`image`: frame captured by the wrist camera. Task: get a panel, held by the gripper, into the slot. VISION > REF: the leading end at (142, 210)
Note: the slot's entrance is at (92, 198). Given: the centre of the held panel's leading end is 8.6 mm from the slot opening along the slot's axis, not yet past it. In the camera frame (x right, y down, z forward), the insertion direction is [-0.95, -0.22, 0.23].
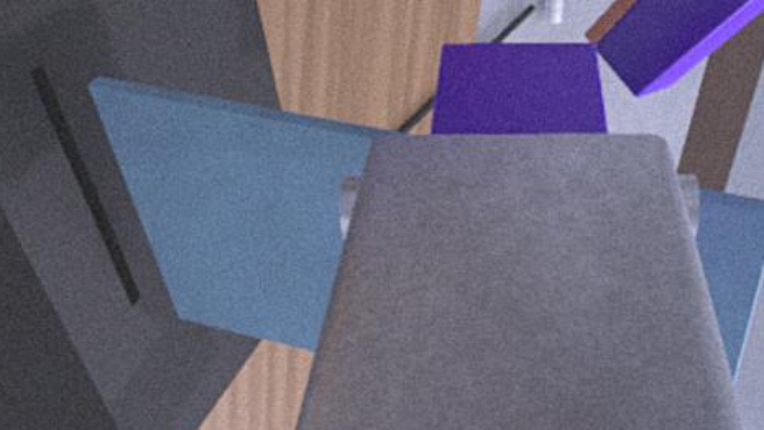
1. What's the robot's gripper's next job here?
It's lined up and straight, so push it straight in.
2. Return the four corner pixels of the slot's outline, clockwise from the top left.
(29, 72), (42, 62), (141, 296), (132, 307)
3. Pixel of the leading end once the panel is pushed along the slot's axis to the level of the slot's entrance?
(92, 199)
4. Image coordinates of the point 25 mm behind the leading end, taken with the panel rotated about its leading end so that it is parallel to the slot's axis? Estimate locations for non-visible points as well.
(295, 245)
